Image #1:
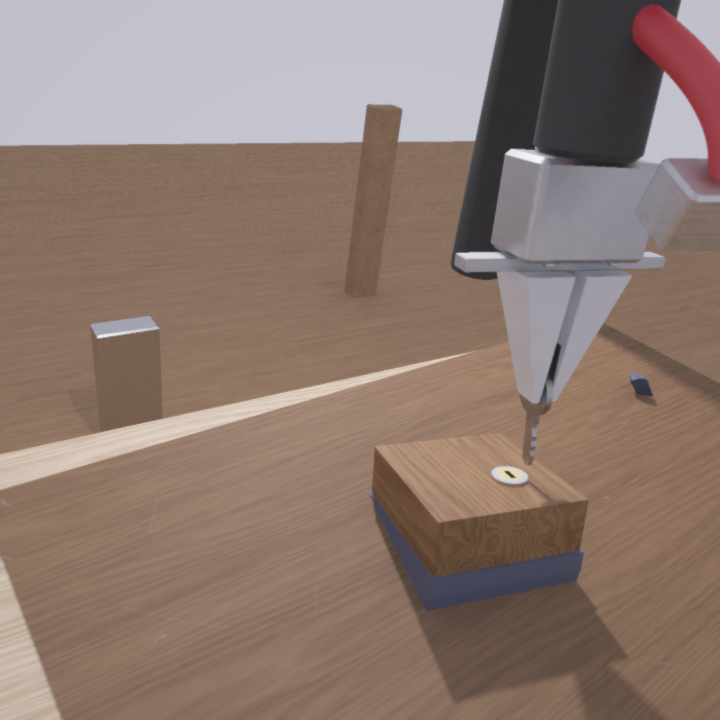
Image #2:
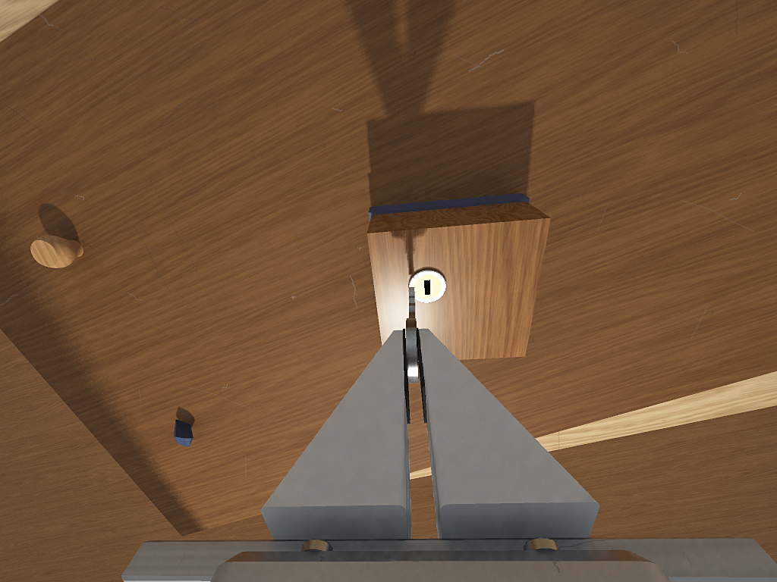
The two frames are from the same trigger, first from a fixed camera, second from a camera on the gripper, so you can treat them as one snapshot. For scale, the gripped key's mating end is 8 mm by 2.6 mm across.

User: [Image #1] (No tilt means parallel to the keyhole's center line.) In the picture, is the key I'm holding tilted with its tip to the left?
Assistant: No
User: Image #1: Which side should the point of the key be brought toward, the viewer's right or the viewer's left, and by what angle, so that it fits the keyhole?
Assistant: The viewer's left, 1.9°
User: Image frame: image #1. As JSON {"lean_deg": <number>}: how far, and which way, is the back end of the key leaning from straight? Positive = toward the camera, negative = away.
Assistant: {"lean_deg": -7.2}
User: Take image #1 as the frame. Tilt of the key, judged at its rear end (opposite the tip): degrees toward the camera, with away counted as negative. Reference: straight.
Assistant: -7.2°
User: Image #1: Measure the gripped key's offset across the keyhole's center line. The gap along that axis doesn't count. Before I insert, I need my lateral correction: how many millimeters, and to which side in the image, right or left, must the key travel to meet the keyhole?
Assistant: 8.3 mm, left
